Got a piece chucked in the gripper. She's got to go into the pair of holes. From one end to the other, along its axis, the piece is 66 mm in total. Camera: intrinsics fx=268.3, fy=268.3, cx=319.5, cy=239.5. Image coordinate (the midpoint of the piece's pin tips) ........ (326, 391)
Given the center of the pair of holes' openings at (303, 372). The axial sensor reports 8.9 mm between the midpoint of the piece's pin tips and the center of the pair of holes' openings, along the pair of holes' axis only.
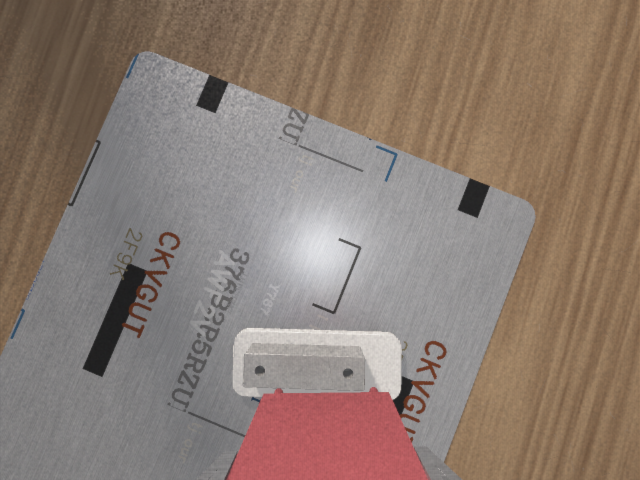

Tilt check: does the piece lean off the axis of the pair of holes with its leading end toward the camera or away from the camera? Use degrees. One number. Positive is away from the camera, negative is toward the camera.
0
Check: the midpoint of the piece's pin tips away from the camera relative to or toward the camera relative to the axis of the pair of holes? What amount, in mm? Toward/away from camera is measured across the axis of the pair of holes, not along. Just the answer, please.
Away, 4.8 mm
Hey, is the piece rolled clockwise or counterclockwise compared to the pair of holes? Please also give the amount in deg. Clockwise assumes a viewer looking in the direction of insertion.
Counterclockwise, 3°
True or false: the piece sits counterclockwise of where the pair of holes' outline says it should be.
True.
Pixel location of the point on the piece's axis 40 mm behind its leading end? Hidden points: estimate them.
(326, 452)
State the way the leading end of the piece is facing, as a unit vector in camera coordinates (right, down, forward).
[0.02, 0.04, 1.00]
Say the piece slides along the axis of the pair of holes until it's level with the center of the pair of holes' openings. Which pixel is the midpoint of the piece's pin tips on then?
(325, 382)
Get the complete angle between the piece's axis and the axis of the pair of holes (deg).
1°
